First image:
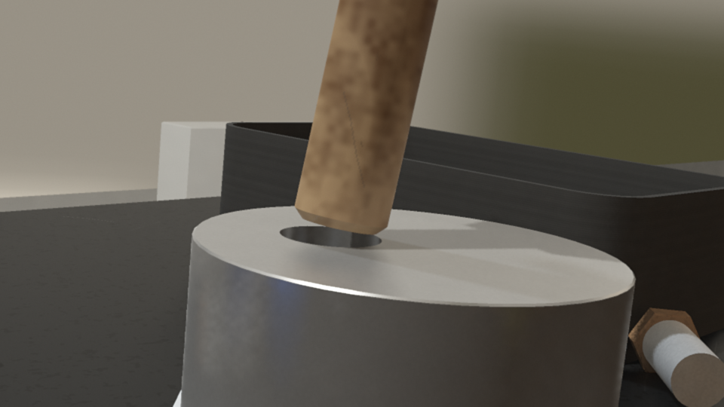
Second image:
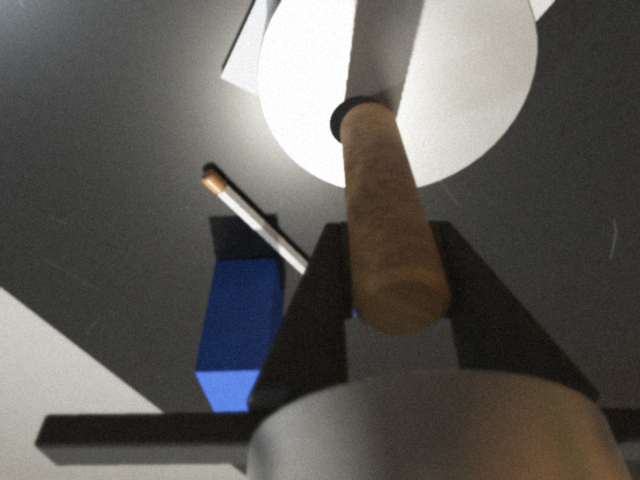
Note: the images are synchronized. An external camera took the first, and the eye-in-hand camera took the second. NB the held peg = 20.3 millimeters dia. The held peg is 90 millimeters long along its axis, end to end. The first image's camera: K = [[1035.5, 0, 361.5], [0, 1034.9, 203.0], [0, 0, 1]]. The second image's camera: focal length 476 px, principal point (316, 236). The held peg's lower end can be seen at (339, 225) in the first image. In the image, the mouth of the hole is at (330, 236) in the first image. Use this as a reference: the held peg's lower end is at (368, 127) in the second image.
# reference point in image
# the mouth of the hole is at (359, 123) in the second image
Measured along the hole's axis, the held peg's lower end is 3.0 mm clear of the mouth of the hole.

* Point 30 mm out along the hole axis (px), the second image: (365, 175)
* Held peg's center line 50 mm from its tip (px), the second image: (382, 204)
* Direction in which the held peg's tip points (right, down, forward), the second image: [0.01, -0.60, 0.80]

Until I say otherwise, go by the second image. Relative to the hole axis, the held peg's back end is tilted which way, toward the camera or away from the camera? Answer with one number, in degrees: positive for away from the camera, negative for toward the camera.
-9

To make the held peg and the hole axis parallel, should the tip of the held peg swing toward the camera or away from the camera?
Toward

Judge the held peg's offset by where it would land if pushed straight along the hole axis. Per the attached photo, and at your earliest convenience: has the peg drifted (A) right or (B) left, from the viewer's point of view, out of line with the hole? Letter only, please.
A

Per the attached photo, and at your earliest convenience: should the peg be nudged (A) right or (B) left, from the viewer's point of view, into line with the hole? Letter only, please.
B
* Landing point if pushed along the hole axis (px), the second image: (367, 123)
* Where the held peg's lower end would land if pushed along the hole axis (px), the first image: (337, 239)
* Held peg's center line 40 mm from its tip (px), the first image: (379, 41)
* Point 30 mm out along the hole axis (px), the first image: (343, 97)

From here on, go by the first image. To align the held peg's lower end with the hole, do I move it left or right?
Left
